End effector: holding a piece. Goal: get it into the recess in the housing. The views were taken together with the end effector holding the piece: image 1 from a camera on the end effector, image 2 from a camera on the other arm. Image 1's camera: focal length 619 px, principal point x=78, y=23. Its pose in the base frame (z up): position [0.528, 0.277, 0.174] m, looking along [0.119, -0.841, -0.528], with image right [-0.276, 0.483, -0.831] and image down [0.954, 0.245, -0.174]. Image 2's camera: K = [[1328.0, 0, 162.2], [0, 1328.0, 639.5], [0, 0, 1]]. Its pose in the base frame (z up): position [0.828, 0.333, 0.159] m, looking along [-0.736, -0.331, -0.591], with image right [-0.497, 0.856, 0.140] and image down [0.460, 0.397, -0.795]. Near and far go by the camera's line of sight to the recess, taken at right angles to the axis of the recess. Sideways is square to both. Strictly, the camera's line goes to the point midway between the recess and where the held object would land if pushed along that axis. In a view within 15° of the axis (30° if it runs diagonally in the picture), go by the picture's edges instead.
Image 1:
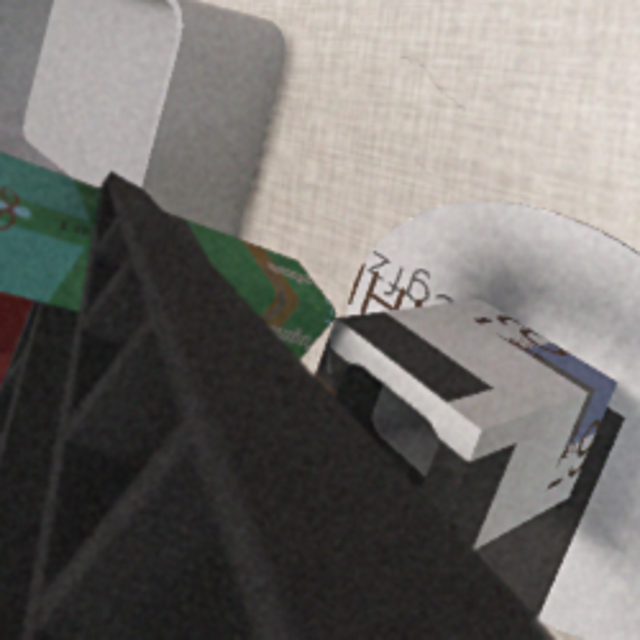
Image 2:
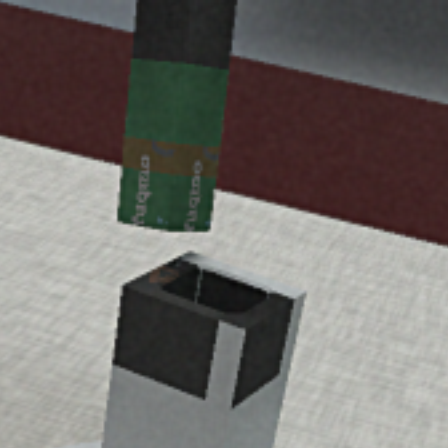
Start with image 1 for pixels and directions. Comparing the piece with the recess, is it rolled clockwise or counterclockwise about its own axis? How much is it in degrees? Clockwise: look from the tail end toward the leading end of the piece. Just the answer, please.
Clockwise, 13 deg

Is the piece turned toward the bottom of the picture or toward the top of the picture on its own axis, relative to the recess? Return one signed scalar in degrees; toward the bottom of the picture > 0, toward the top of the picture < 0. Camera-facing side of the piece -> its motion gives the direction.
13

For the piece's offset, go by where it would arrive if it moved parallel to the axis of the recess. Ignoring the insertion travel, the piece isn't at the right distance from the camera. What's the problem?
It's too far from the camera.

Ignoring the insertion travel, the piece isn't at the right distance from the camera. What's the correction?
Bring it closer to the camera.

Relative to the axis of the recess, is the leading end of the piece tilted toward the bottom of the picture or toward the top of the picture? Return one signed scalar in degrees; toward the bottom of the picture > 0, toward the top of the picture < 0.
15

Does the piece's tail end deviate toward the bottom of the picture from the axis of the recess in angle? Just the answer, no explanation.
No

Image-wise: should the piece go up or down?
Down

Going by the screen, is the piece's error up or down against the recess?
The error is up on the screen.
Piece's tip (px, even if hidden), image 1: x=295, y=311
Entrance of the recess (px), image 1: x=374, y=436
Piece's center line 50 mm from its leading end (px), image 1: x=90, y=246
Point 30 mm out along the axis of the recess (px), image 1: x=259, y=471
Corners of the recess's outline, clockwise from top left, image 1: x=347, y=356, x=441, y=432, x=404, y=527, x=317, y=439
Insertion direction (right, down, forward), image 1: [0.83, 0.17, 0.53]
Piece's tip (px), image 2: x=163, y=227
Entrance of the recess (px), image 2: x=216, y=288
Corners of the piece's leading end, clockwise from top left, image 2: x=116, y=222, x=160, y=223, x=209, y=232, x=166, y=231
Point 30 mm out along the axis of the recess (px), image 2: x=242, y=134
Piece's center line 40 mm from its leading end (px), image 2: x=185, y=16
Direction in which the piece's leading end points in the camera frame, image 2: [-0.11, 0.92, 0.37]
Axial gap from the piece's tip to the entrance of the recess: 3.9 mm
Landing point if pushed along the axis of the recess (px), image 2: x=160, y=245
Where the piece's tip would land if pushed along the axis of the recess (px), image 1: x=307, y=310

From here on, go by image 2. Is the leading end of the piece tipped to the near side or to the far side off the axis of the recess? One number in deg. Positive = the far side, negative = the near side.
-15
